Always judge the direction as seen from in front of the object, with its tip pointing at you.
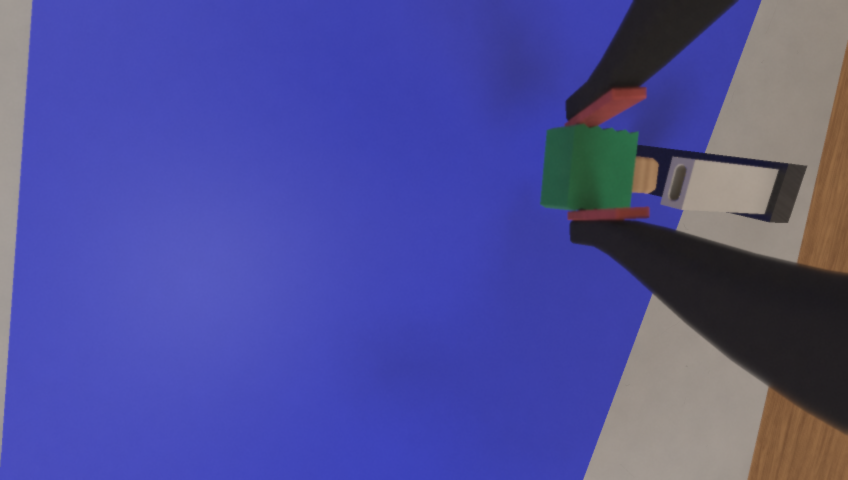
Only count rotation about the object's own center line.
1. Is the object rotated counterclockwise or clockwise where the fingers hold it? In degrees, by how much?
6° counterclockwise

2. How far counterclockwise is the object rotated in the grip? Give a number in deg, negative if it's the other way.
+6
